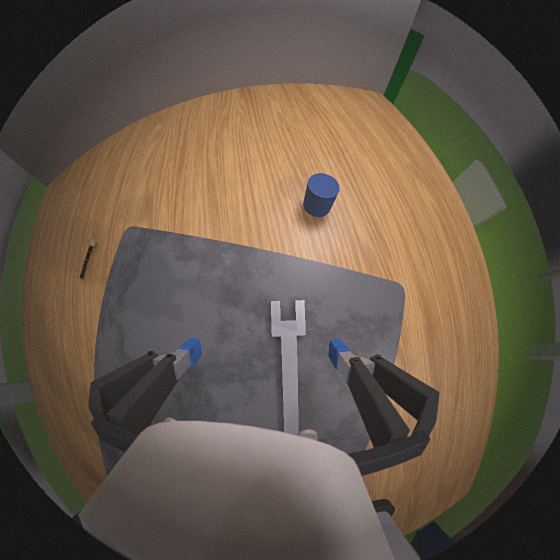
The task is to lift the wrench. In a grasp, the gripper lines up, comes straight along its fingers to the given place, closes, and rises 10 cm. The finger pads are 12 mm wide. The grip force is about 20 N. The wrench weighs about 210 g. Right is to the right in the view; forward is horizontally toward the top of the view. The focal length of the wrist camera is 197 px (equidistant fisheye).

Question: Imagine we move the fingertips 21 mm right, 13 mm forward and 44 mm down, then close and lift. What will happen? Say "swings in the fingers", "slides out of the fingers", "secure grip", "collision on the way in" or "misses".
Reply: secure grip
